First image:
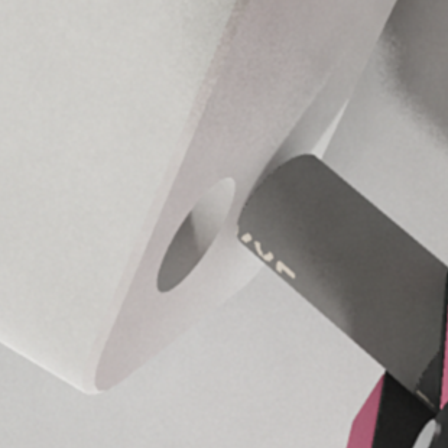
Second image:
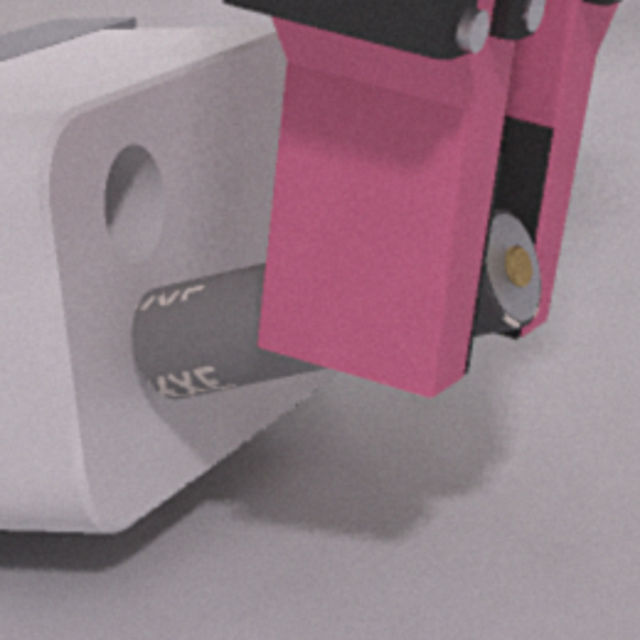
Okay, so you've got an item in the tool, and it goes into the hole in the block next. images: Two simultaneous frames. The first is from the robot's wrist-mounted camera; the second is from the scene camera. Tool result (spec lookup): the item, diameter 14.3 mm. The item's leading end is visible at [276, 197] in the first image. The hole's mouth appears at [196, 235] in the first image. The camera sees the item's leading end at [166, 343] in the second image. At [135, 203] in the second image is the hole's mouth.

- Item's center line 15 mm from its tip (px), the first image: [364, 272]
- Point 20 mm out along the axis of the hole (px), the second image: [283, 203]
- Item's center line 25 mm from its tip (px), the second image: [334, 306]
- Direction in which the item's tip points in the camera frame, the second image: [-0.91, 0.20, 0.36]
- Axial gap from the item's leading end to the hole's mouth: 2 mm
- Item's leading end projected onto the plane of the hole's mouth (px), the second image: [154, 343]
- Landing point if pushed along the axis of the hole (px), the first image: [265, 190]

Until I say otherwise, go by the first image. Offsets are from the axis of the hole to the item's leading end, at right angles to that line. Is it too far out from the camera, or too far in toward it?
Too far out from the camera, 16 mm.

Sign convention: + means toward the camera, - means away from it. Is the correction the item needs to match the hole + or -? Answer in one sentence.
The correction is +.

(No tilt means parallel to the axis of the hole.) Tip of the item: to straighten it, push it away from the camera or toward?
Toward

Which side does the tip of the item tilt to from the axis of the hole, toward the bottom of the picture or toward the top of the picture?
Up

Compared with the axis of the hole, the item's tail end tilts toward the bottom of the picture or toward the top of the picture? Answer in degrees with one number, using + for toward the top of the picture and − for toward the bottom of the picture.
-10
